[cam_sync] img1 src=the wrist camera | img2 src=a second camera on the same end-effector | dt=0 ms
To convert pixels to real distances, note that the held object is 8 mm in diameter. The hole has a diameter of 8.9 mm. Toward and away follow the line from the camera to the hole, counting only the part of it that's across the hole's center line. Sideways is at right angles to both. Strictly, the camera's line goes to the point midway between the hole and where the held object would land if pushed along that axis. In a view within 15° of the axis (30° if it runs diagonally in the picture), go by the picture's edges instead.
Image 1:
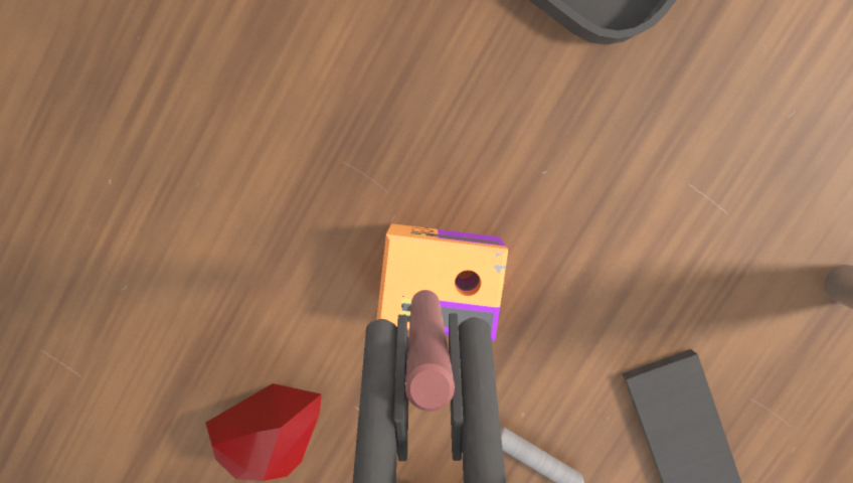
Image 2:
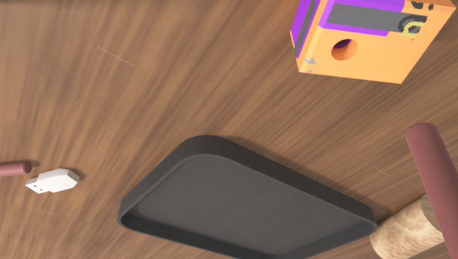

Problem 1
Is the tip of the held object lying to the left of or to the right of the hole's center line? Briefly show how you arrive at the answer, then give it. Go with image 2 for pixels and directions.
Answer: Leading end at [419, 129], hole at [344, 50]
Gap along the axis ≈ 33.6 mm
Pushed straight in, it lands at [381, 55]
Its miss has a component of 31.5 px right
Scale that way ≈ 3.22 px/mm
Offset = 31.5 / 3.22 = 9.8 mm
Answer: right
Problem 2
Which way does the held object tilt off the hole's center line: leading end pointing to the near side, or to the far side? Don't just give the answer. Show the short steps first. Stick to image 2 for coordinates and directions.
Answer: If it were straight, the held object would be seen about 56° from end-on
It's seen about 58° from end-on
Its back end leans 58 - 56 = 2° to the far side, so its leading end points to the near side
Answer: near side
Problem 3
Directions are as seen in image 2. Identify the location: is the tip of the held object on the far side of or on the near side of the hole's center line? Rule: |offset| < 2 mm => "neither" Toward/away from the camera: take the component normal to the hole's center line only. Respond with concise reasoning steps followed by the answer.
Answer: Image 2: leading end at [419, 129], hole at [344, 50]
Image 1: leading end at [425, 303], hole at [467, 283]
Let g be the gap along the axis, d the offset away from image 2's camera, and s the offset to the right in image 2
s ≈ 9.8 mm
In image 2 it looks 28.7 mm out along the axis: 0.65 g + 0.76 d - 0.05 s = 28.7
In image 1 it looks 2.7 mm out along the axis: 0.24 g - 0.9 d + 0.36 s = 2.7
Solving: g = 33.4 mm, d = 9.8 mm
Answer: far side
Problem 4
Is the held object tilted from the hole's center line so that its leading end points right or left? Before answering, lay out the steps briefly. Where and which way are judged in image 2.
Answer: Leading end at [419, 129]
20 mm back along its center line: [447, 195]
If it were straight, that would be at [452, 192]
The difference has a component of 5.5 px left
At about 4.78 px/mm, that's 5.5 / 4.78 = 1.2 mm
Its back end leans asin(1.2 / 20) = 3° that way, so its leading end points right
Answer: right
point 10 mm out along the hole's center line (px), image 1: [469, 290]
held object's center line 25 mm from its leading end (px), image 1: [426, 324]
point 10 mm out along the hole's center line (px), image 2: [352, 68]
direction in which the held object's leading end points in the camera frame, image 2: [0.02, -0.80, 0.60]
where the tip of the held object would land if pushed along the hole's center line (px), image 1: [426, 276]
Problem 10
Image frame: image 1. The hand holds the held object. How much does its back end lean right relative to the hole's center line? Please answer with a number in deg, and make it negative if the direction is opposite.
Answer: +1
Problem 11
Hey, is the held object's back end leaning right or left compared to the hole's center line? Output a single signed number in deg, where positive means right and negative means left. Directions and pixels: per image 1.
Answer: +1
